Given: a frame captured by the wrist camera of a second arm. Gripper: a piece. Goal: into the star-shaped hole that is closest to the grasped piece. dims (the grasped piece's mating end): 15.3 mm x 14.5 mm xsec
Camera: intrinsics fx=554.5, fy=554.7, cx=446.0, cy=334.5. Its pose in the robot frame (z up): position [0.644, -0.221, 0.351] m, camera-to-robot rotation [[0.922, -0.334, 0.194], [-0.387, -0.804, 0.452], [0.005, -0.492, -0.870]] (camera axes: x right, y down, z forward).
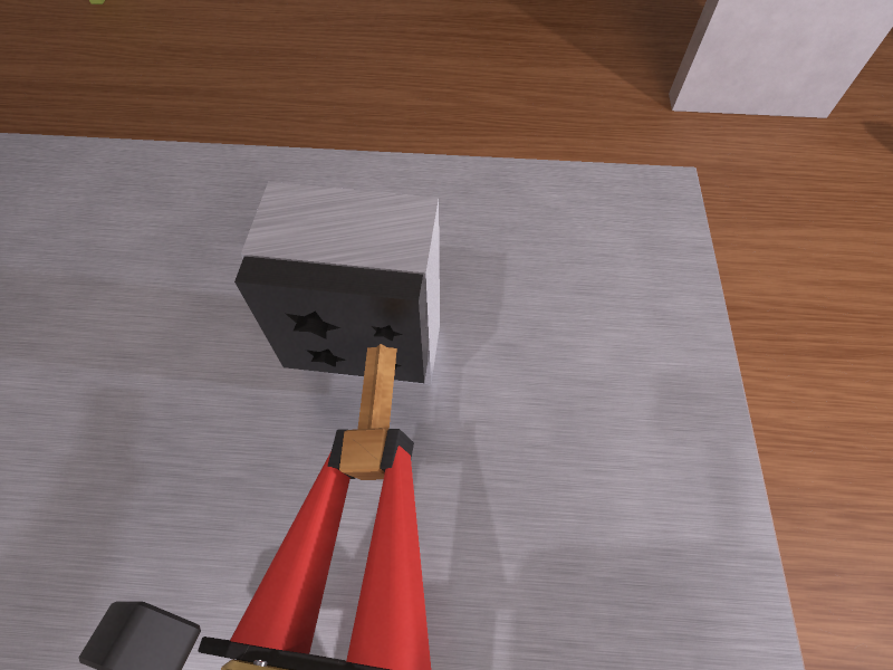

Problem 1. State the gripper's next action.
Swing the piece's rear end 5 degrees left and 3 degrees closer to the camera, pivoting on its tip. Twist it 21 degrees clockwise, as seen from its rear end. Shift the piece 0.9 mm farther from the camera. Then push it straight in.
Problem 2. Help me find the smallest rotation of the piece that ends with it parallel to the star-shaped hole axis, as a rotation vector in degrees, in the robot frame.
[-4, 2, -4]
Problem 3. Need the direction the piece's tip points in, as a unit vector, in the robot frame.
[0.43, 0.90, 0.07]
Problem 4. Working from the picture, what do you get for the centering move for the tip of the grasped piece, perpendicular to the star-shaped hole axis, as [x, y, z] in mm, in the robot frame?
[-0.4, 0.2, -0.8]
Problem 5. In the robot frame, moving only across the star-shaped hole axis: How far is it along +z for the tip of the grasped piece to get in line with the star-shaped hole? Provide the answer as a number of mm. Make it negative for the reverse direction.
-0.8
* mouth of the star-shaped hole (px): (385, 332)
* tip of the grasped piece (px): (382, 350)
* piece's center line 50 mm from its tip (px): (372, 445)
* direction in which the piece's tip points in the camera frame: [0.05, -0.90, 0.43]
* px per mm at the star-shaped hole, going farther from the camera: 0.9
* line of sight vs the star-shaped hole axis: 62 degrees
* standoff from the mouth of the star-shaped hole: 10.8 mm
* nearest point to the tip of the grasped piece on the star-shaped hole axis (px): (382, 350)
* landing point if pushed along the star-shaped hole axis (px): (386, 332)
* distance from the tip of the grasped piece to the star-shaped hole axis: 0.9 mm
